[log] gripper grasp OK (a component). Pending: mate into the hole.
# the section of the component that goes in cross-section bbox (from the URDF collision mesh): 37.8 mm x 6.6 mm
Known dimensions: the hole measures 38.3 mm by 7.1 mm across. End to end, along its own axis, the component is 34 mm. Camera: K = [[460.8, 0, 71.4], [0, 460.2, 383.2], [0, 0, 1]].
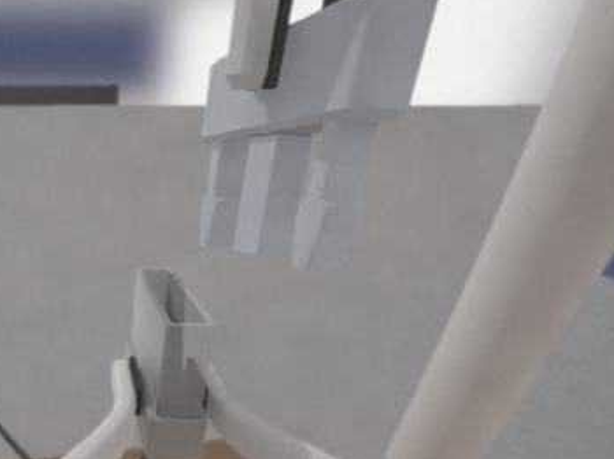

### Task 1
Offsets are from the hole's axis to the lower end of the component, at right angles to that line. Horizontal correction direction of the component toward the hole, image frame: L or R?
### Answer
L
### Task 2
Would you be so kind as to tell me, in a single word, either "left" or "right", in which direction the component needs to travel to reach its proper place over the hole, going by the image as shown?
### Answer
left
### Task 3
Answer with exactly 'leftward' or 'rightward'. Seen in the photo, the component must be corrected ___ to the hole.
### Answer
leftward
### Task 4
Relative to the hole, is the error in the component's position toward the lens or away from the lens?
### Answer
Toward the lens
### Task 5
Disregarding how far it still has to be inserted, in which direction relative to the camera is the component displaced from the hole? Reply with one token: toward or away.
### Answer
toward
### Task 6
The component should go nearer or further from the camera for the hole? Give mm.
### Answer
Further, 12.9 mm.
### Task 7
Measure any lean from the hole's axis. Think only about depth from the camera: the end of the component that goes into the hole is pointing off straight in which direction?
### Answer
Toward the camera
